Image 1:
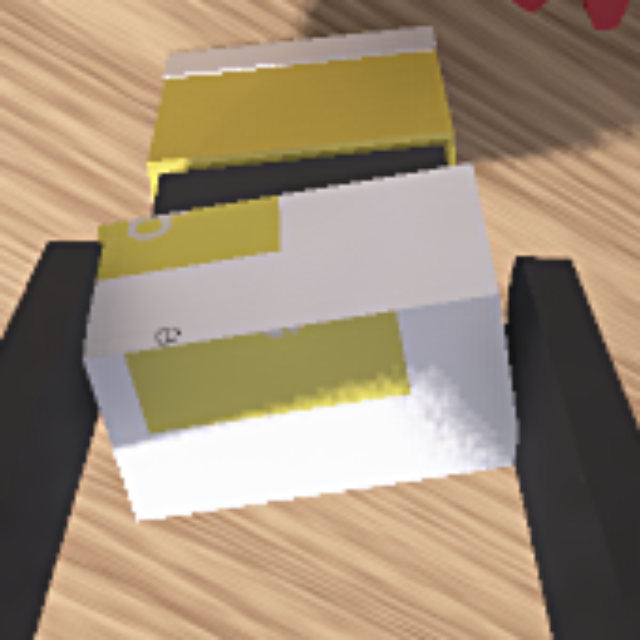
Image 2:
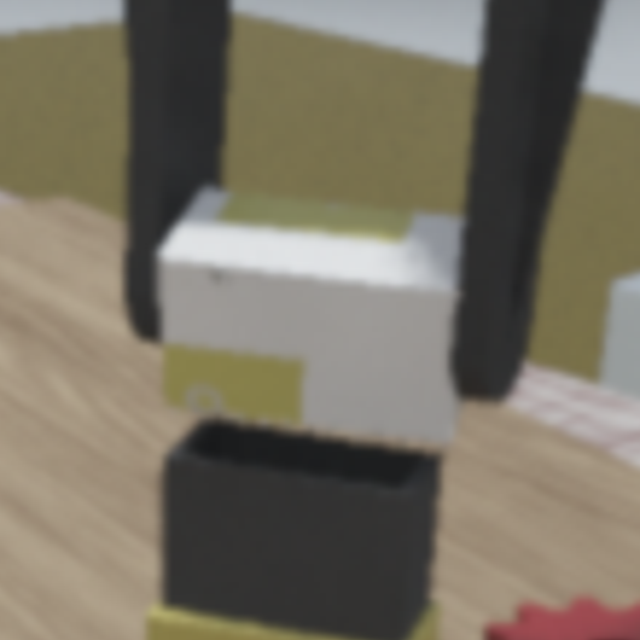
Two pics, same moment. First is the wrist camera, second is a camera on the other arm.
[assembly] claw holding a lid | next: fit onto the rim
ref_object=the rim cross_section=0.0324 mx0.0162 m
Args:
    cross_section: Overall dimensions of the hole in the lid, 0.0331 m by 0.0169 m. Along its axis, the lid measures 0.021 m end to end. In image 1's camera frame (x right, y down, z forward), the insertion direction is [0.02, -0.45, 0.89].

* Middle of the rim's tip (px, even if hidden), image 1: (308, 308)
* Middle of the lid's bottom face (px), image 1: (301, 275)
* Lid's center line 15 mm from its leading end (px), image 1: (306, 373)
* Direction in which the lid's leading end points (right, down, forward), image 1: [-0.01, -0.60, 0.80]
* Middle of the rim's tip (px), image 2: (305, 453)
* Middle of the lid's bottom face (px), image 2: (323, 388)
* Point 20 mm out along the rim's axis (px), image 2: (313, 298)
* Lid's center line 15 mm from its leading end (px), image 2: (325, 280)
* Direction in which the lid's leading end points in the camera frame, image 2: [-0.03, 0.78, 0.62]
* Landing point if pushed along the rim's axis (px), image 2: (320, 435)
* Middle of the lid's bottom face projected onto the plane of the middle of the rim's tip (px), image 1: (301, 247)
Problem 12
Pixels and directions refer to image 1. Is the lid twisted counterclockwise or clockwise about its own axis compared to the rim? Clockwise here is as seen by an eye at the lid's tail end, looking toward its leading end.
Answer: Counterclockwise
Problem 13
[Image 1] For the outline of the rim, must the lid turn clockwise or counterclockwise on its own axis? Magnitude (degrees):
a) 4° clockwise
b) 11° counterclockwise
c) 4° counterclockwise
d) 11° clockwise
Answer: a
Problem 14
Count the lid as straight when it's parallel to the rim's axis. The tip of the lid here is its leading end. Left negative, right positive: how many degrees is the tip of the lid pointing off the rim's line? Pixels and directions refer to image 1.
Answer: -2°
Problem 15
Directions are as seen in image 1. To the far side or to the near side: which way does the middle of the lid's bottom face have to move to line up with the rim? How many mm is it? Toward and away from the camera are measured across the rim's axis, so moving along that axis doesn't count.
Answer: 7 mm to the far side
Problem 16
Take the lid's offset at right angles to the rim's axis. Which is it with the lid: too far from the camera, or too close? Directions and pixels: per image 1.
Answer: Too close to the camera, 7 mm.
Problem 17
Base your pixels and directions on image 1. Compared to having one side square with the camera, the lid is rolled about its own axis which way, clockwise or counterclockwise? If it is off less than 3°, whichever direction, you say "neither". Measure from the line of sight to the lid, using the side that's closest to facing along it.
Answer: Counterclockwise
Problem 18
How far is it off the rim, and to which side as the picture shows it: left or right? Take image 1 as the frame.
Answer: 1 mm to the left
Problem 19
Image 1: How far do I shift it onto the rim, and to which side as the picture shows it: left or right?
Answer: 1 mm to the right
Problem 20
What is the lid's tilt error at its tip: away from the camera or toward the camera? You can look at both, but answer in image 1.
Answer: The tip is off by 10° toward the camera.
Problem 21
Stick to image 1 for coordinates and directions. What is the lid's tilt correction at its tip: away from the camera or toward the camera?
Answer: The tip needs 10° away from the camera.
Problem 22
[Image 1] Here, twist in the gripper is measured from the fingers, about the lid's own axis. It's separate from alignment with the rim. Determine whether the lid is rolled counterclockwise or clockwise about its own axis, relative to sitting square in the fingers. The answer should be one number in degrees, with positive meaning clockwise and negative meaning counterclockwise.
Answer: -12
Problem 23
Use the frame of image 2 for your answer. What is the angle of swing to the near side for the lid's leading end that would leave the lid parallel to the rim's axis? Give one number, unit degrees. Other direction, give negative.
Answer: 10
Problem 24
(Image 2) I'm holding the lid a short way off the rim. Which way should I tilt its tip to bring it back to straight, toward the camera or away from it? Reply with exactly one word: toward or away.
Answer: toward
